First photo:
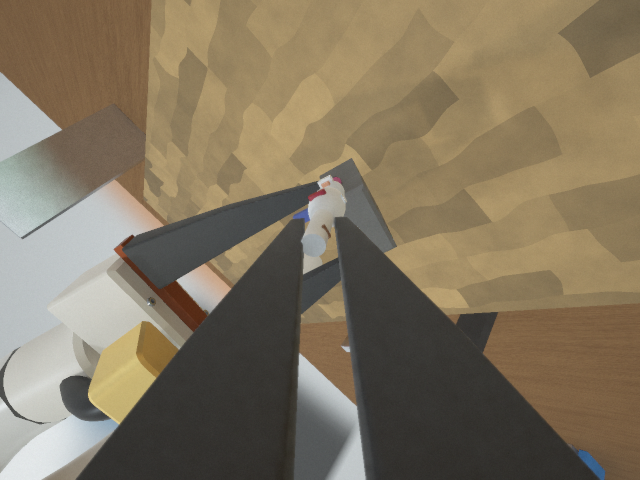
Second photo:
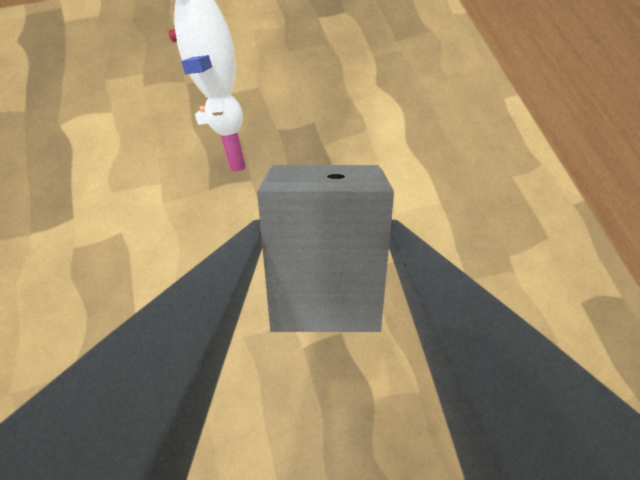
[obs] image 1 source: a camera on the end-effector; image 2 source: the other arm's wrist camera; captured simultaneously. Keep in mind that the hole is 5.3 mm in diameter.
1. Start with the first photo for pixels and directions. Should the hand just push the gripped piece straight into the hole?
Not yet. Tilt the gripped piece's tail end 9° right and 4° away from the camera, pivoting on its leading end. Move the gripped piece 3.7 mm right and 29.7 mm away from the camera. Then slide it straight in.

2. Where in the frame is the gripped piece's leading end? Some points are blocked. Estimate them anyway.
[336, 182]

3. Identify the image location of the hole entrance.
[357, 236]

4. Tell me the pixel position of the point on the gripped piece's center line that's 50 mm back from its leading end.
[320, 226]

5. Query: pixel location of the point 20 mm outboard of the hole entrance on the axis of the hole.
[362, 257]

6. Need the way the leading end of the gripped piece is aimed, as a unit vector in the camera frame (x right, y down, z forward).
[0.13, -0.40, 0.91]

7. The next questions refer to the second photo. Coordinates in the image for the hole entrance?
[336, 176]

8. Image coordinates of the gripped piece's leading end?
[238, 168]

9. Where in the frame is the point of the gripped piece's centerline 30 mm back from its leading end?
[209, 58]

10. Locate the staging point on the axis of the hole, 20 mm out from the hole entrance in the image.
[337, 104]

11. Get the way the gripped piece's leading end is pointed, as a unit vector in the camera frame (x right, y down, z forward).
[0.10, 0.83, 0.55]

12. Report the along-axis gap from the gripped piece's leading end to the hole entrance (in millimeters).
1.2 mm

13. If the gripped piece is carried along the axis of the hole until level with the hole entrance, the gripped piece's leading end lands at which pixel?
[238, 172]

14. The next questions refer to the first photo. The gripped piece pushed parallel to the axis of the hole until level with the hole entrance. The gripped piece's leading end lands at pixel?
[336, 181]

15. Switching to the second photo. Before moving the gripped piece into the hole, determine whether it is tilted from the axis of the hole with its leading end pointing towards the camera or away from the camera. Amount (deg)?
Away, 7°

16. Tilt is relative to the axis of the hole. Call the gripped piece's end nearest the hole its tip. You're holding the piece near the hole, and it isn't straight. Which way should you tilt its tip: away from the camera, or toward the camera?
toward

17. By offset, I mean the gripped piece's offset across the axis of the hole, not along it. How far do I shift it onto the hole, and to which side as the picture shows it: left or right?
28.9 mm to the right

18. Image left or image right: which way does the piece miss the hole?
Image left
